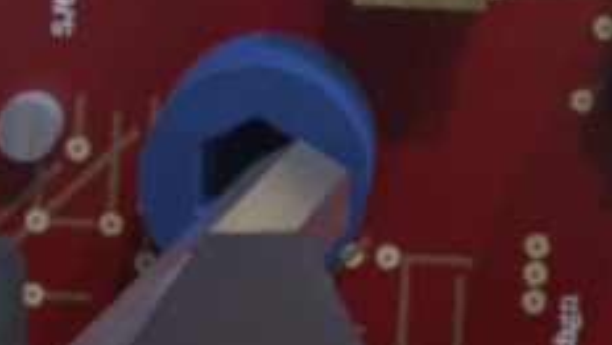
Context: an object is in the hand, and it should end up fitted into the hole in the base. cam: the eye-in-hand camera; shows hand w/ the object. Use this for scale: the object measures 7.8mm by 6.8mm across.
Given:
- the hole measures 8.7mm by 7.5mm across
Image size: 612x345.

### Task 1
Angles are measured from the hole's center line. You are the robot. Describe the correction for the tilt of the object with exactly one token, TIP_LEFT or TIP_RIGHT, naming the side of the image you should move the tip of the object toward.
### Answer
TIP_LEFT
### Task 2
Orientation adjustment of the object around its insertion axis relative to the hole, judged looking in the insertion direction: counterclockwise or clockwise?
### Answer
clockwise
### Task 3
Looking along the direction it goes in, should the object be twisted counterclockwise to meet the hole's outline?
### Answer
No.
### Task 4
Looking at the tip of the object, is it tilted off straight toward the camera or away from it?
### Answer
Toward
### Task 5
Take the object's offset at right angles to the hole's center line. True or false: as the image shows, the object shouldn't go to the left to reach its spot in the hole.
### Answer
False
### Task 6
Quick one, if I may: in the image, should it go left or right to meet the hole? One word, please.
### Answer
left
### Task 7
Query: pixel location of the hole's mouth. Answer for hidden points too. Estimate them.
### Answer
(253, 180)
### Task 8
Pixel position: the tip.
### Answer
(304, 191)
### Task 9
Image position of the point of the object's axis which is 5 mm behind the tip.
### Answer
(277, 220)
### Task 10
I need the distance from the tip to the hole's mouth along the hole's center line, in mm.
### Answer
2.0 mm
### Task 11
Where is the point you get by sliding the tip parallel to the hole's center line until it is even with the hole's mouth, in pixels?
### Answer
(306, 183)
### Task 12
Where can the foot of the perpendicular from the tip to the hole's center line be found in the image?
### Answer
(250, 189)
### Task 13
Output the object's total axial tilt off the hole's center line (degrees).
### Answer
16°
